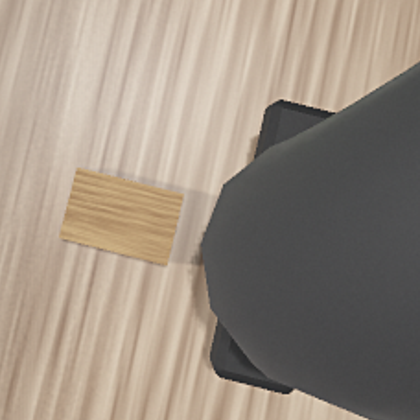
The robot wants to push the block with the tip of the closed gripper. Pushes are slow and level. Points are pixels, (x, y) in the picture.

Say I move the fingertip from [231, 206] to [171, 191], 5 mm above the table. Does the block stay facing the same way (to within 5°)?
No
